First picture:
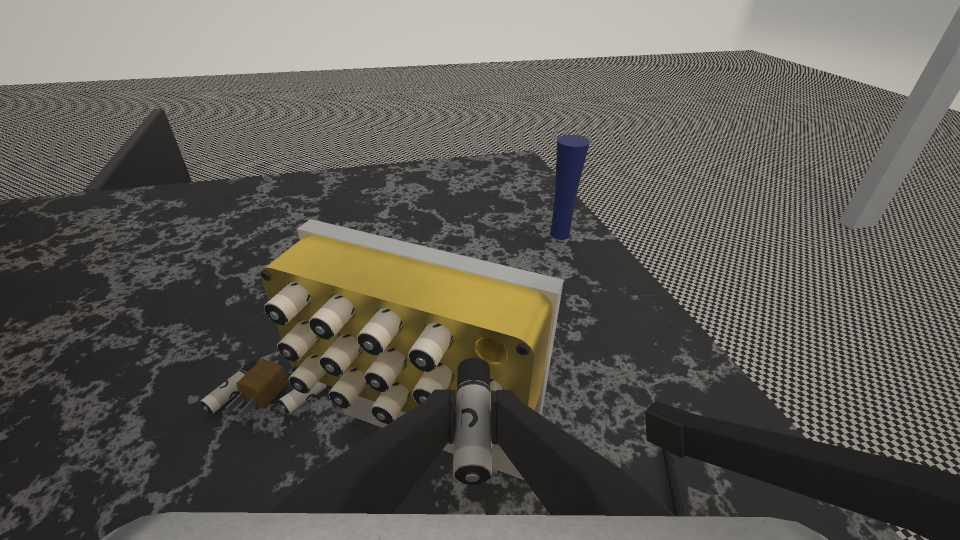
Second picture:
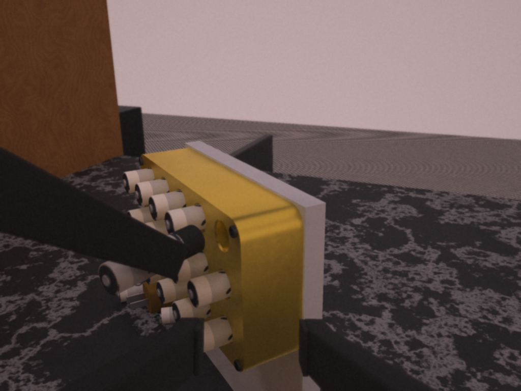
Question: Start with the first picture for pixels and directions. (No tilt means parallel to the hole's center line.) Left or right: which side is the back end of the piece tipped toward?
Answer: Right
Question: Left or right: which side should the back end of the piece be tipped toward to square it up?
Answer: Left
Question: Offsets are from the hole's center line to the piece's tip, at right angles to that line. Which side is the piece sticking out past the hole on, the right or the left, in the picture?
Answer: left
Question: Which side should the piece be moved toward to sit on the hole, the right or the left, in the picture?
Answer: right
